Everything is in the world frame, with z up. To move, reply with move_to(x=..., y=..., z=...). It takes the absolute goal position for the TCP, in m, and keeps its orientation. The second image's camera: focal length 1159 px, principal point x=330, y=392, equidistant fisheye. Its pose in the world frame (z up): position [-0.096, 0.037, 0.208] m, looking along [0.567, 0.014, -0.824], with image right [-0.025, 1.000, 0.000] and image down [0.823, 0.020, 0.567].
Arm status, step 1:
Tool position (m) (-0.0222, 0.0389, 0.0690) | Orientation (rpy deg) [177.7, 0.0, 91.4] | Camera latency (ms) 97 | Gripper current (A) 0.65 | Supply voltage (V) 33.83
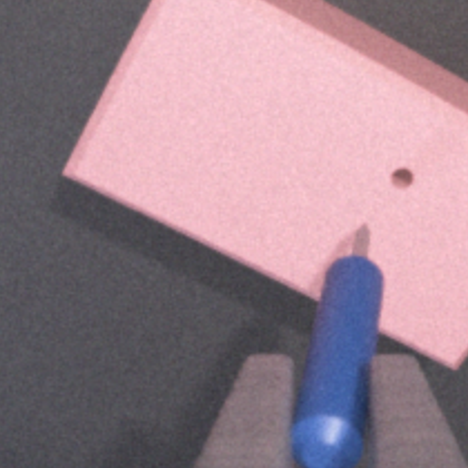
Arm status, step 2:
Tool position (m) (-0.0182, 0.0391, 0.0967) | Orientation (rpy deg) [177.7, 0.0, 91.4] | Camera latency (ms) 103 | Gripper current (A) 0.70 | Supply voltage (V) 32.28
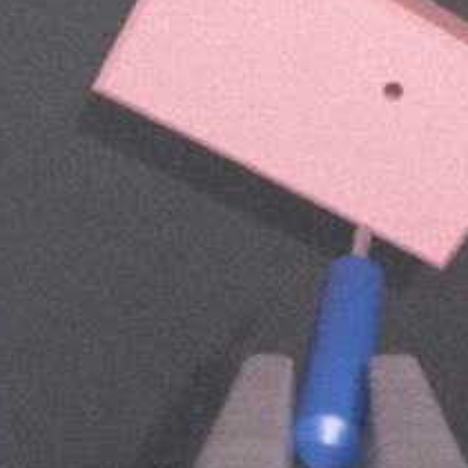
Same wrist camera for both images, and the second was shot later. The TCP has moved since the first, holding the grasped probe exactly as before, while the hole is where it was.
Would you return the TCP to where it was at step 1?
move_to(x=-0.0222, y=0.0389, z=0.0690)
